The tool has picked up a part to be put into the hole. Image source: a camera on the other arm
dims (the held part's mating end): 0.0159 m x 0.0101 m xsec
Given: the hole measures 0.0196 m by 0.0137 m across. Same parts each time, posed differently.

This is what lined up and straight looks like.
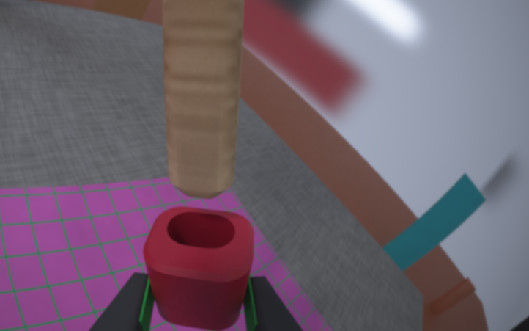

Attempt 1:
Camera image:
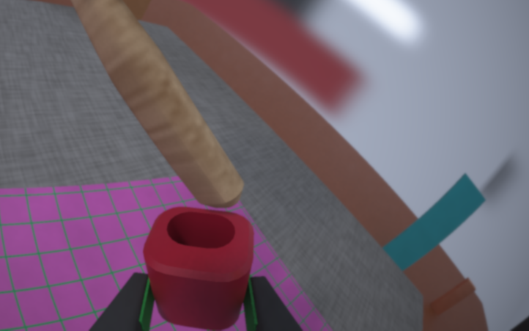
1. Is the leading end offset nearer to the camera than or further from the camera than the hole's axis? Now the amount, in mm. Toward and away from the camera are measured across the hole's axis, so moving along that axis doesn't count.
Further, 7.2 mm
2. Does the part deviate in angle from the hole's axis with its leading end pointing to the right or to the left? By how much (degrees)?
Right, 32°
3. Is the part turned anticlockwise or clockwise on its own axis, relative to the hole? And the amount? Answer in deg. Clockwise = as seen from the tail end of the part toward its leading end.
Clockwise, 20°
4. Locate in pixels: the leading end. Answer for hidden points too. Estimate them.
(226, 200)
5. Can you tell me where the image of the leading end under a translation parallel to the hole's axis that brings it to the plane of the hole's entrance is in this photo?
(225, 213)

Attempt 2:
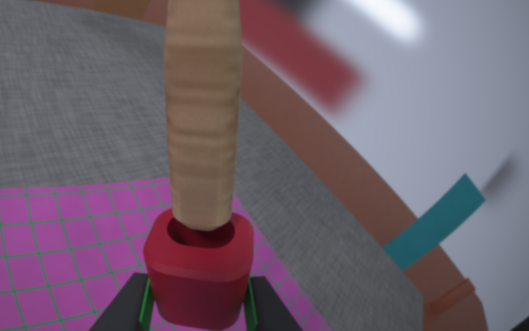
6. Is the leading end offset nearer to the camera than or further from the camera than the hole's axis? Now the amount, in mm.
Nearer, 0.1 mm
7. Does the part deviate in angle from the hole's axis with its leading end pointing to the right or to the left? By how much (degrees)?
0°
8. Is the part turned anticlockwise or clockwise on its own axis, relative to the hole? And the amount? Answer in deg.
0°
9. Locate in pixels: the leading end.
(201, 222)
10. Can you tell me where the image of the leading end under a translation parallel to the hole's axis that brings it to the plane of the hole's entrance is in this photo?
(201, 229)

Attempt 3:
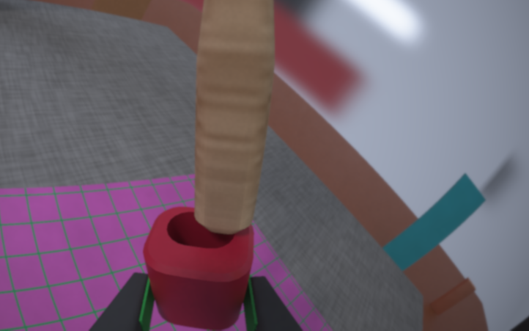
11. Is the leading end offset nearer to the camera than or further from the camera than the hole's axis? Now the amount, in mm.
Nearer, 0.3 mm
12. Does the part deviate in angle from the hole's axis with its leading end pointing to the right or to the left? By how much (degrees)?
Left, 1°
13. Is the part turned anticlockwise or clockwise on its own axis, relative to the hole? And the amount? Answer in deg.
Clockwise, 1°
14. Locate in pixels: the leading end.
(222, 225)
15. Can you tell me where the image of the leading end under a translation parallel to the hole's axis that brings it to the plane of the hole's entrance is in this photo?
(222, 230)

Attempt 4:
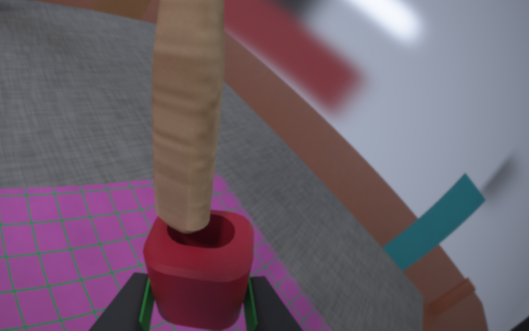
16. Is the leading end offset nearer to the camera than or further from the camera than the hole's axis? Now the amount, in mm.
Further, 1.5 mm
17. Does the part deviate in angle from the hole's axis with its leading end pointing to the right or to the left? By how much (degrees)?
Left, 3°
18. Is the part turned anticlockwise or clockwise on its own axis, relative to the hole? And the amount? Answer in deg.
Clockwise, 20°
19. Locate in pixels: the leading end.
(181, 223)
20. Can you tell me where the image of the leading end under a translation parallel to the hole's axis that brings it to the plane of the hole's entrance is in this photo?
(182, 225)

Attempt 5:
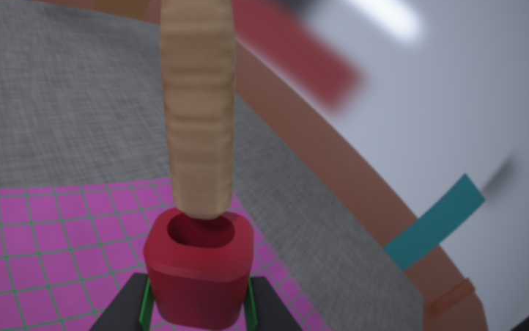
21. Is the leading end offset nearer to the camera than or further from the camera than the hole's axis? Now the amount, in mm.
Further, 1.9 mm
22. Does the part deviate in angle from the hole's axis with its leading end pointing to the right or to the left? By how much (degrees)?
Right, 2°
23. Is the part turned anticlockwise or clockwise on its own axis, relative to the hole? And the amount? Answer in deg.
Anticlockwise, 1°
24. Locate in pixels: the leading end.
(202, 211)
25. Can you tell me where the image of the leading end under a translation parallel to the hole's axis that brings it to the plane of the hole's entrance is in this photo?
(202, 224)

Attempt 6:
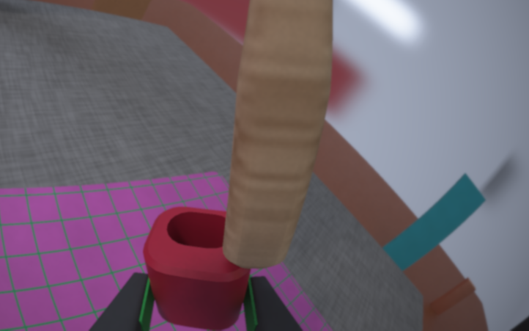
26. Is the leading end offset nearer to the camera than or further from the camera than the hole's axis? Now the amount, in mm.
Nearer, 10.0 mm
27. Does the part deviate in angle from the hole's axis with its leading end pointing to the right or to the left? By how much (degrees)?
Left, 1°
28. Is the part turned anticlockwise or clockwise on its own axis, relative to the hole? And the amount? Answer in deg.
Anticlockwise, 3°
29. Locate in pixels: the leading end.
(252, 259)
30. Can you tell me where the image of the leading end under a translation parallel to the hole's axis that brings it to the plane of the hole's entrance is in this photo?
(252, 260)

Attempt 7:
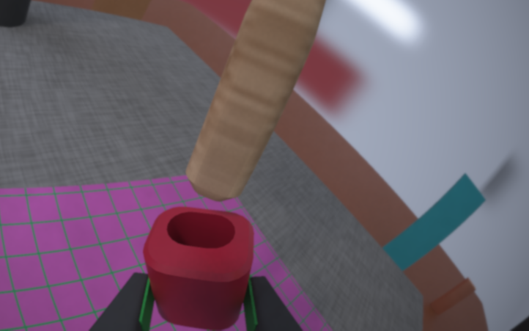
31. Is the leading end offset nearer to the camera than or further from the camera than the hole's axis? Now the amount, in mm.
Further, 3.6 mm
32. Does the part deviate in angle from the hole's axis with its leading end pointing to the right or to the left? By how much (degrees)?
Left, 18°
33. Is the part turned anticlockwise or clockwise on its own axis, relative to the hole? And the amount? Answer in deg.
Clockwise, 4°
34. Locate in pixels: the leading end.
(209, 191)
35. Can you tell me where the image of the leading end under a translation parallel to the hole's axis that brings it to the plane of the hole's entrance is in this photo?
(208, 220)
